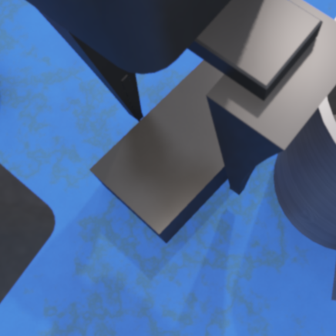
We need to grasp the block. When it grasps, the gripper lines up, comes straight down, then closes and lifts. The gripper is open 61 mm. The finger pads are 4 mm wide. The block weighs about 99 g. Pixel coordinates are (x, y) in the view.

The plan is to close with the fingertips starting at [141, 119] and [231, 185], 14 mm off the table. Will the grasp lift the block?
Yes.
